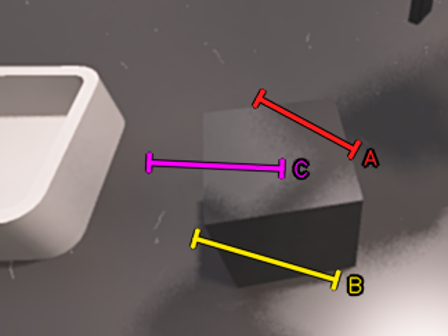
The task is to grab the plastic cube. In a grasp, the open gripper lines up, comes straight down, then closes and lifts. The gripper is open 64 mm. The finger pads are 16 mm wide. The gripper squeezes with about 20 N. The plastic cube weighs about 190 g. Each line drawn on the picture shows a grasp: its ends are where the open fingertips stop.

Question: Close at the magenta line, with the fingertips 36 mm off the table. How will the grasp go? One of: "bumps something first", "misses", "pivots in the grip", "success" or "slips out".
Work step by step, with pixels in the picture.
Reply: Open fingertips: (149, 162) and (281, 168)
Way in: a finger hits the plastic cube at (289, 122).
Answer: bumps something first
